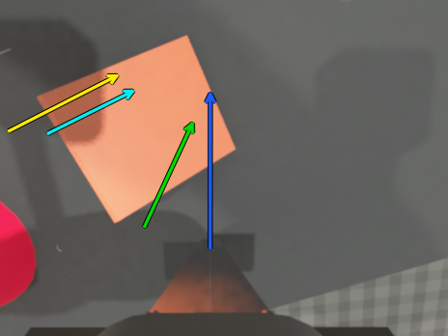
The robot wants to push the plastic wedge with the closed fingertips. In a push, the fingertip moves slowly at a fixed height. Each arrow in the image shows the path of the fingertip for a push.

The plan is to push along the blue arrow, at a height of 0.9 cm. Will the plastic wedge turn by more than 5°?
Yes
